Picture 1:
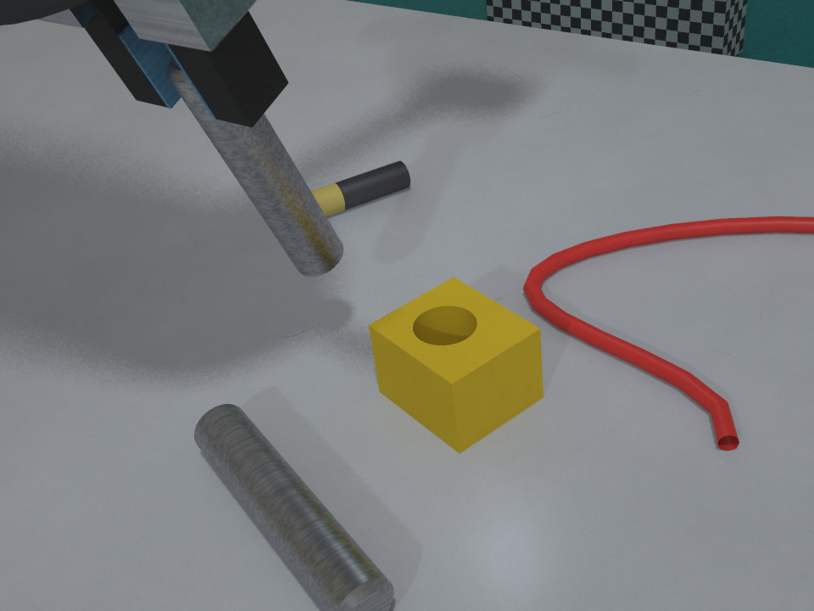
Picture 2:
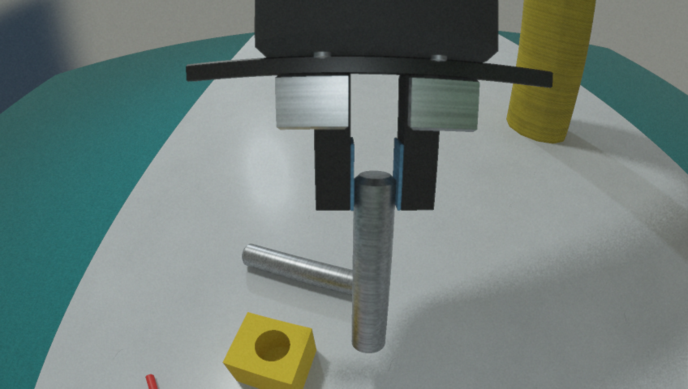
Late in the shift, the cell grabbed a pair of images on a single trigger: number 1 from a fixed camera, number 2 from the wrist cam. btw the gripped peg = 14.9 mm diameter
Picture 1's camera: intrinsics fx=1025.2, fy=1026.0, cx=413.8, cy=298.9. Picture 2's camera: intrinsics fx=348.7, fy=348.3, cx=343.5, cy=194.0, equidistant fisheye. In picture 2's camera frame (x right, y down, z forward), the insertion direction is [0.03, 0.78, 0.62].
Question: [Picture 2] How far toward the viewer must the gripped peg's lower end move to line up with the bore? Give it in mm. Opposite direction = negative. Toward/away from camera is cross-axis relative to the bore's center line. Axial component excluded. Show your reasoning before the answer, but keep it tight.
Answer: Picture 2: tip at [368, 345], bore at [272, 345]
Picture 1: tip at [322, 260], bore at [444, 325]
Let g be the gap along the axis, d the offset away from picture 2's camera, and s the offset to the right in picture 2
s ≈ 42.9 mm
In picture 2 it looks -16.8 mm out along the axis: 0.49 g + 0.84 d - 0.22 s = -16.8
In picture 1 it looks 22.4 mm out along the axis: 0.79 g - 0.54 d + 0.28 s = 22.4
Solving: g = 5.1 mm, d = -11.7 mm
Answer: -11.7

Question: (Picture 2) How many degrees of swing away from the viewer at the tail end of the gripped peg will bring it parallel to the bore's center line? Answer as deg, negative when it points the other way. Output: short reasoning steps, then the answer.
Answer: Tip at [368, 345]
50 mm back along its center line: [372, 246]
If it were straight, that would be at [371, 277]
The difference has a component of 35.9 px away from the viewer
At about 2.2 px/mm, that's 35.9 / 2.2 = 16.3 mm
Its tail end leans asin(16.3 / 50) = 19° that way, so its tip points toward the viewer
Answer: -19

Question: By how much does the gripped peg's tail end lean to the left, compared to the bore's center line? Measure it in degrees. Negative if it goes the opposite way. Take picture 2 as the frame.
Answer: -6

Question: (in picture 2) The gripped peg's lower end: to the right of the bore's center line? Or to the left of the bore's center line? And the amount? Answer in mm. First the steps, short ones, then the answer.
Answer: Tip at [368, 345], bore at [272, 345]
Gap along the axis ≈ 5.4 mm
Pushed straight in, it lands at [367, 350]
Its miss has a component of 93.3 px to the right
Scale that way ≈ 2.17 px/mm
Offset = 93.3 / 2.17 = 43.0 mm
Answer: Right, 43.0 mm

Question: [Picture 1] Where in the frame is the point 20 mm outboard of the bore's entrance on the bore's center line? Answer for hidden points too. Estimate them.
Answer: [437, 263]

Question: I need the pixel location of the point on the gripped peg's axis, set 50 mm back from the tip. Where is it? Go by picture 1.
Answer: [244, 137]

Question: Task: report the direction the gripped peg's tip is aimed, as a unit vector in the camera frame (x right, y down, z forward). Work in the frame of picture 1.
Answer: [0.32, 0.59, 0.74]

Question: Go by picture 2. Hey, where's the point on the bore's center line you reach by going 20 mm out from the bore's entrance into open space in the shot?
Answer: [263, 324]

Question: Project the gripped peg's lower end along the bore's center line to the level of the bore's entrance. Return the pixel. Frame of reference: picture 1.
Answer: [325, 275]
